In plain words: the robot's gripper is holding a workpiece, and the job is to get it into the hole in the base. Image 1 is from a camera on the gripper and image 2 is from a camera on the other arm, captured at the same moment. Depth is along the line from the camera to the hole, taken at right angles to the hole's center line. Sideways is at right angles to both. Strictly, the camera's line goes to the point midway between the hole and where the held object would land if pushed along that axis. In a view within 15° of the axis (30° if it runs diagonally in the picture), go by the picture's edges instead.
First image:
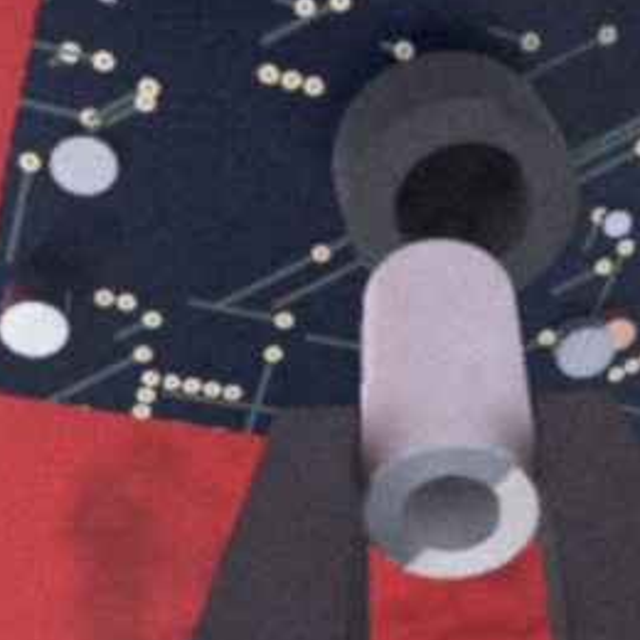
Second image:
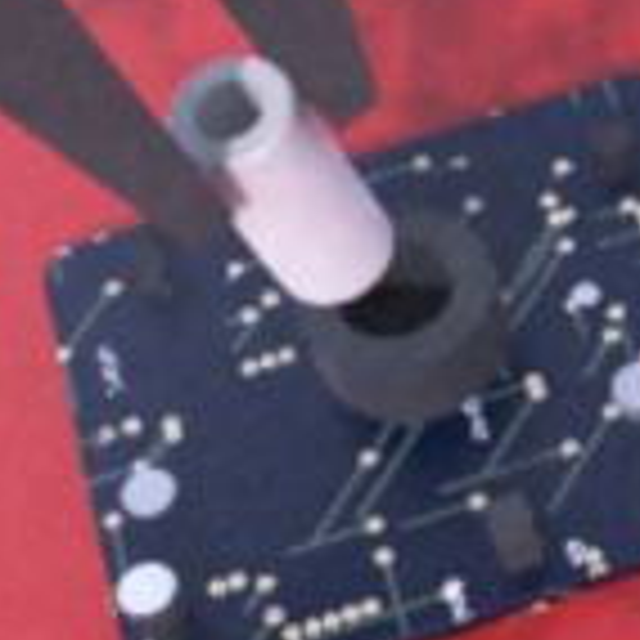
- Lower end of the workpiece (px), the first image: (439, 305)
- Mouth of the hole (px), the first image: (464, 207)
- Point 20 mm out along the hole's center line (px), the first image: (505, 308)
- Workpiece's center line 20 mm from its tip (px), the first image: (447, 432)
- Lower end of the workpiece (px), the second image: (334, 250)
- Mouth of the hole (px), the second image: (394, 288)
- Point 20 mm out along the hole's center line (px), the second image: (354, 192)
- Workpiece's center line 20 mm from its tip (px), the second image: (268, 161)
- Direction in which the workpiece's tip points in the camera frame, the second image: [0.16, 0.43, 0.89]
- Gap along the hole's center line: 15 mm
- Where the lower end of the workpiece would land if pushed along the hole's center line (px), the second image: (366, 322)
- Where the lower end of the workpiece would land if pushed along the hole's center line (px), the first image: (413, 228)

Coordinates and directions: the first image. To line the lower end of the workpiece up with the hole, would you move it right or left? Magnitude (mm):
6 mm right

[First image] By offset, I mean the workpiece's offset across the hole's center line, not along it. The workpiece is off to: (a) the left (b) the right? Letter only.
a

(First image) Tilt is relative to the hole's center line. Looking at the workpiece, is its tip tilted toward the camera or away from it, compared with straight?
away

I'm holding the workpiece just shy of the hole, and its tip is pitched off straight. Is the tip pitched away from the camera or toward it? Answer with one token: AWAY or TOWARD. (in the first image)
AWAY

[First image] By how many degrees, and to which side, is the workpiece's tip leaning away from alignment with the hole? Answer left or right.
8.0 degrees, right

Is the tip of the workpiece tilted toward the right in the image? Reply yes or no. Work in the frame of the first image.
yes
